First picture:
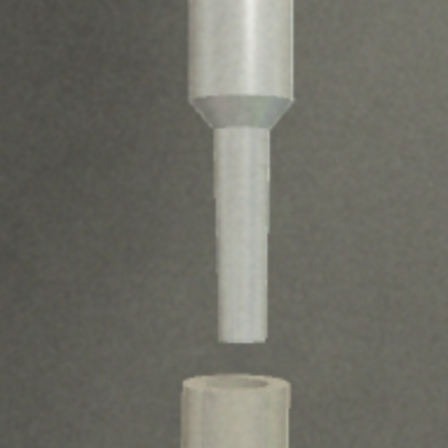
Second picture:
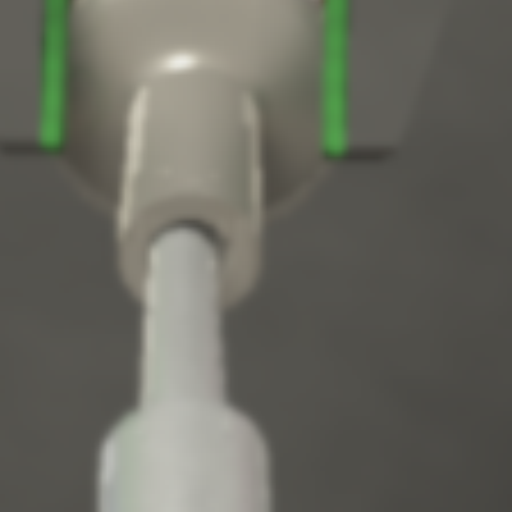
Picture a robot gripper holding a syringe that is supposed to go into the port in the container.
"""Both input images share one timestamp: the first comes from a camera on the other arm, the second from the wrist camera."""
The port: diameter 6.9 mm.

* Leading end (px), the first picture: (242, 340)
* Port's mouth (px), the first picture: (236, 383)
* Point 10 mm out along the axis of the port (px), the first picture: (238, 290)
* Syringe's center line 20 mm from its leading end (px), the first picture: (241, 148)
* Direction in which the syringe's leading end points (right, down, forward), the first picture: [0.01, 1.00, -0.02]
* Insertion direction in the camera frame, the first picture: [-0.03, 1.00, 0.01]
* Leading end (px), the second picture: (182, 255)
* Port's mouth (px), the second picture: (189, 256)
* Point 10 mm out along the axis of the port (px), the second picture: (187, 326)
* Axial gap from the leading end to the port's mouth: 5 mm
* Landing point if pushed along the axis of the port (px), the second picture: (183, 222)
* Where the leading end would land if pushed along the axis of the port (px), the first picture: (241, 388)

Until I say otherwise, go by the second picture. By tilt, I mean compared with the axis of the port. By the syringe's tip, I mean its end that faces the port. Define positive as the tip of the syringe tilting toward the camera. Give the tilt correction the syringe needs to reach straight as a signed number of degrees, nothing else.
-2

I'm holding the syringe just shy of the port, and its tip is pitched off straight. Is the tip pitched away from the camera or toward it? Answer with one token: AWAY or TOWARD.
TOWARD

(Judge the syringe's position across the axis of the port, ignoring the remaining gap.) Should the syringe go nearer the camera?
No

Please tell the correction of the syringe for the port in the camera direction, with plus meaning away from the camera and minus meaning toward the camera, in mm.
+3 mm

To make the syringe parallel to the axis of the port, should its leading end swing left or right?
Right

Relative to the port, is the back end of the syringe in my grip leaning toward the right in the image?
Yes

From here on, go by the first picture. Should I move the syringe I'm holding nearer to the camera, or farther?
I should move it farther.

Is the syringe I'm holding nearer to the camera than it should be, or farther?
It's nearer than it should be.
